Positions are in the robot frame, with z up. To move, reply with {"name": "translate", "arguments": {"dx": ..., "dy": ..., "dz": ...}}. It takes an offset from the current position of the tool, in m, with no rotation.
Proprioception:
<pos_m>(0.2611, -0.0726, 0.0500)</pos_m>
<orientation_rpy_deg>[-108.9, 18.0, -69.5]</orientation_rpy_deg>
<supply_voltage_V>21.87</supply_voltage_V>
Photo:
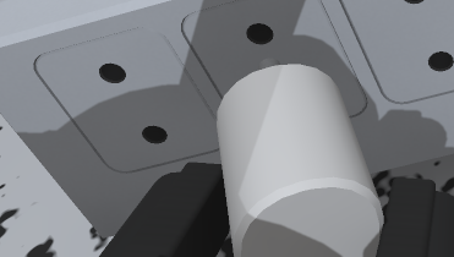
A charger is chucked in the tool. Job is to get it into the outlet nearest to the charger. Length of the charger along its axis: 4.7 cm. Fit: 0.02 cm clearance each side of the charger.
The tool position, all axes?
(0.2611, -0.0726, 0.0500)
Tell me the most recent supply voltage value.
21.87 V
